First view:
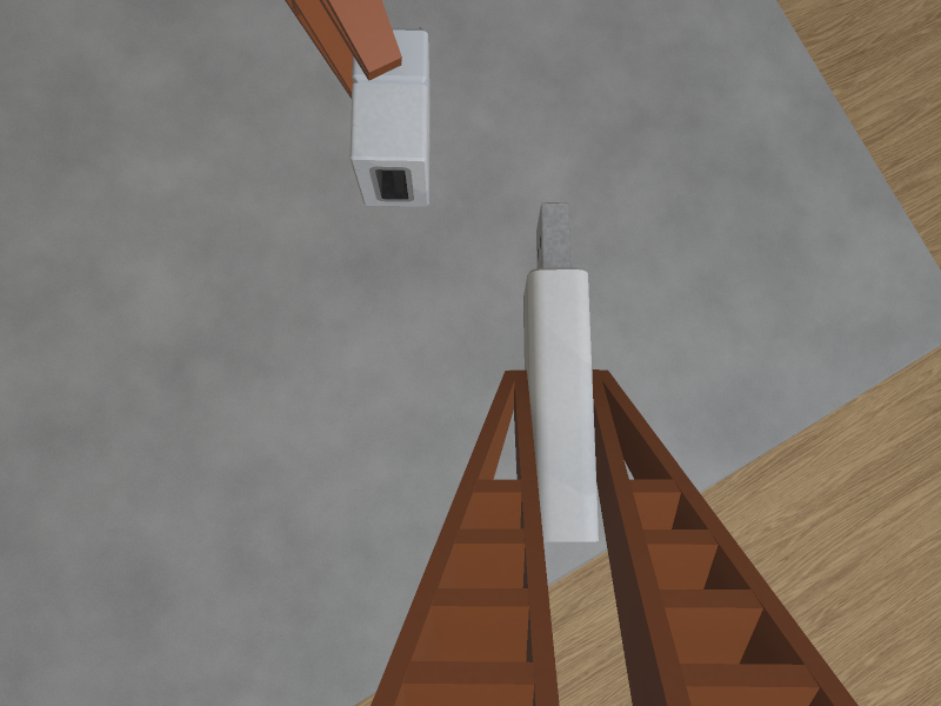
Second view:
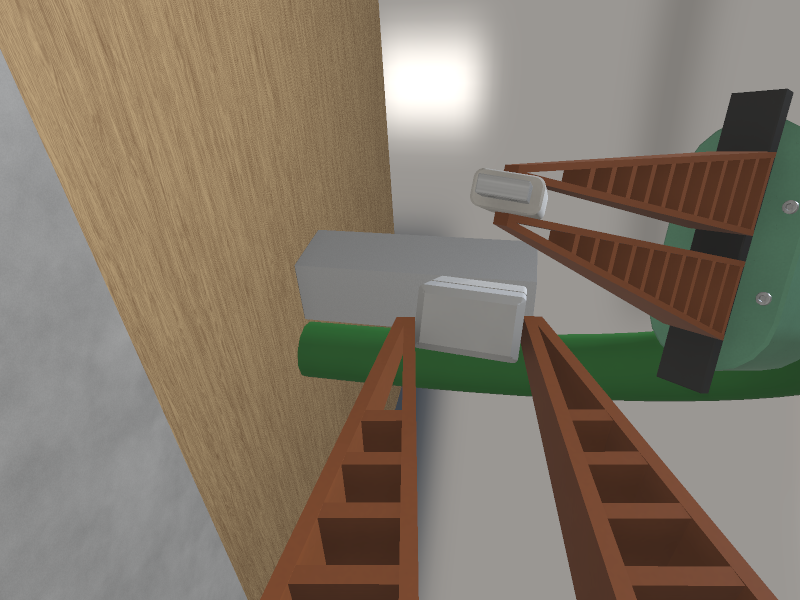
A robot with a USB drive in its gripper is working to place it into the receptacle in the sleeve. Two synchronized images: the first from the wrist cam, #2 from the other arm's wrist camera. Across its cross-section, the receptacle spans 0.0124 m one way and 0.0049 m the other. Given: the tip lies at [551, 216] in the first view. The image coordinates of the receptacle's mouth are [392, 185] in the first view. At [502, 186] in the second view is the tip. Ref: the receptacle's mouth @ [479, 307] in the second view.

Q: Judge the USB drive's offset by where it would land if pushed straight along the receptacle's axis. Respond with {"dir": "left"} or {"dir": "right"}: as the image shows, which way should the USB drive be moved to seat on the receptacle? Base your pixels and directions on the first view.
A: {"dir": "left"}
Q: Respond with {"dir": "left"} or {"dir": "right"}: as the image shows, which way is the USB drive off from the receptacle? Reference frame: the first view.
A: {"dir": "right"}
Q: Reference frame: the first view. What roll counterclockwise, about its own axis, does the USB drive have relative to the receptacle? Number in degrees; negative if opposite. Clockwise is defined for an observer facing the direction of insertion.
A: 4
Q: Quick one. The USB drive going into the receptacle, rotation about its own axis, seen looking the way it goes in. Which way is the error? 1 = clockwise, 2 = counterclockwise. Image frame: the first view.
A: 2
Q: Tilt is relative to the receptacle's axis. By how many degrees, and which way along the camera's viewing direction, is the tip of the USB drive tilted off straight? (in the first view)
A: 3° away from the camera
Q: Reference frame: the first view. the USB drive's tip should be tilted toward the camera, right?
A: yes
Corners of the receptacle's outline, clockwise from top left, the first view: [374, 169], [404, 169], [408, 199], [381, 199]
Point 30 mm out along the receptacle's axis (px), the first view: [389, 356]
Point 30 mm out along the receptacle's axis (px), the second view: [489, 293]
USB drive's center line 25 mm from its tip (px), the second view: [511, 195]
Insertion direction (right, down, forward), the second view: [-0.23, 0.11, -0.97]
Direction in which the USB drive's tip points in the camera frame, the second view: [-0.28, 0.11, -0.96]
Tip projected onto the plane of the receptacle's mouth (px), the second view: [500, 184]
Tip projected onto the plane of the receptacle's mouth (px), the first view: [550, 185]
